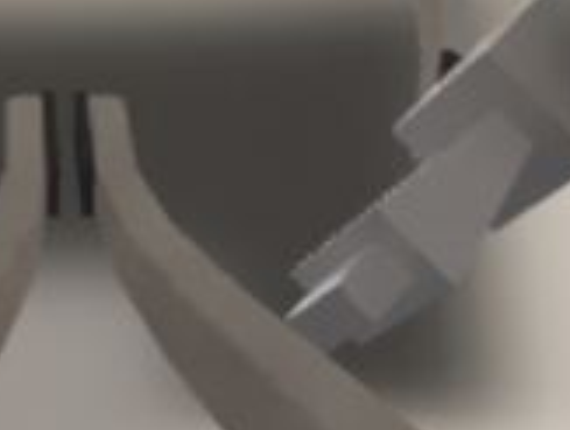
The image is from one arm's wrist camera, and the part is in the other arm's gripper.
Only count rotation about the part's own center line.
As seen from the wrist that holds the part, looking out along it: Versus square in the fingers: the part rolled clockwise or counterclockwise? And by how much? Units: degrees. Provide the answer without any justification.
clockwise, 17 degrees
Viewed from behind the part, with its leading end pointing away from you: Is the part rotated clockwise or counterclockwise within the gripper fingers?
clockwise
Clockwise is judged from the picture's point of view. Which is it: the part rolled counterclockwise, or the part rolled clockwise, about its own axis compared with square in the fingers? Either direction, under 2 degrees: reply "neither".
counterclockwise
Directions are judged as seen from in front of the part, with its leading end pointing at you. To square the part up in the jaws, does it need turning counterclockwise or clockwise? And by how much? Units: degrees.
clockwise, 17 degrees
